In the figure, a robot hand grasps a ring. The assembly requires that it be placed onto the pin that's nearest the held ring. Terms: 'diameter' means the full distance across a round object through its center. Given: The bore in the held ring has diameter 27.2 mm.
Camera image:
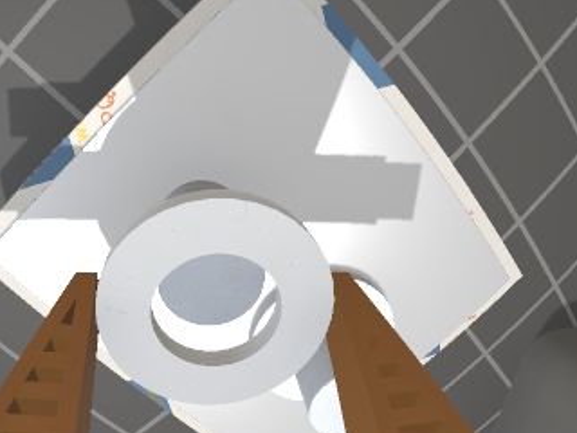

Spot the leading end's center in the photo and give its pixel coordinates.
(214, 299)
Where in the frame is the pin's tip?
(211, 279)
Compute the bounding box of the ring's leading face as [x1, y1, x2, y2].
[98, 189, 326, 388]
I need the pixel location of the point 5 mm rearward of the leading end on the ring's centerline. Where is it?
(216, 311)
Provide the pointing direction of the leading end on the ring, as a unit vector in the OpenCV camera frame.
[-0.02, -0.34, 0.94]
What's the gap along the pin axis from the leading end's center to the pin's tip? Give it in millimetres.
9.2 mm
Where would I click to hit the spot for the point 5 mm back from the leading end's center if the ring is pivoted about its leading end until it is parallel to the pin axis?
(216, 311)
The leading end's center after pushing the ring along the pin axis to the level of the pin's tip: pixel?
(211, 279)
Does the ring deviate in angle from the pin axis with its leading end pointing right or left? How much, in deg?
0°
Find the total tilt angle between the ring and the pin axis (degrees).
0°
